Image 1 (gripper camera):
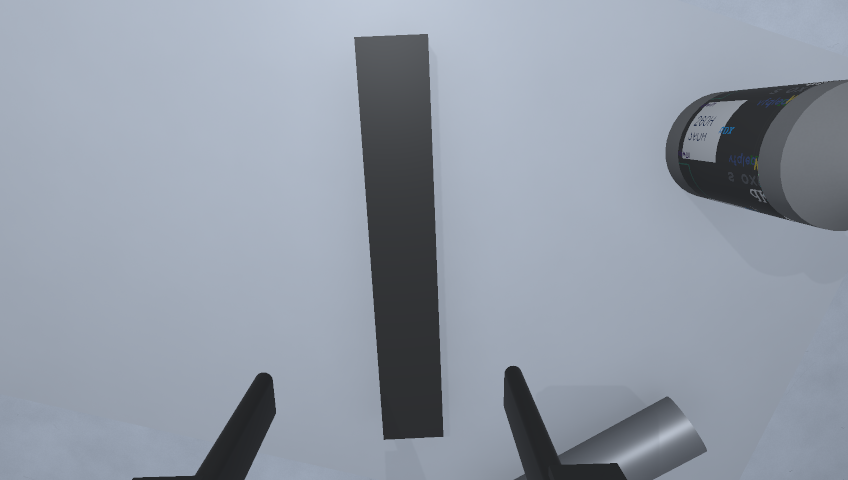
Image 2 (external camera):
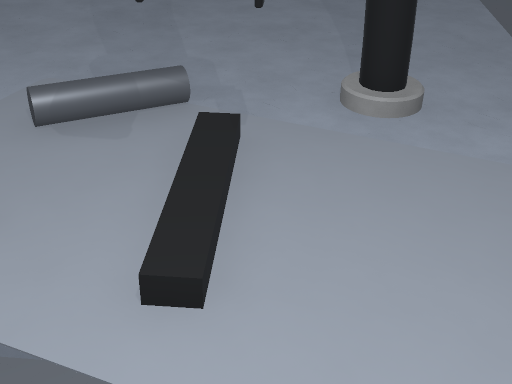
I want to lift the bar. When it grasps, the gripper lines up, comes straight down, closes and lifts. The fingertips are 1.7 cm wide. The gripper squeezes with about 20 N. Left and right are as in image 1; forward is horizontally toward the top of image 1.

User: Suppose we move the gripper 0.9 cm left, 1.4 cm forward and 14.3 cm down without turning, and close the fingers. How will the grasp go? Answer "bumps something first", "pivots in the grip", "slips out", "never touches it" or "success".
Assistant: success

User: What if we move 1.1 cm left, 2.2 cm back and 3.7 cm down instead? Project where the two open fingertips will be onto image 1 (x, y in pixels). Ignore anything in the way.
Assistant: (278, 391) and (459, 386)

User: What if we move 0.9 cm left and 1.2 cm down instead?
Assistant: (260, 375) and (472, 370)
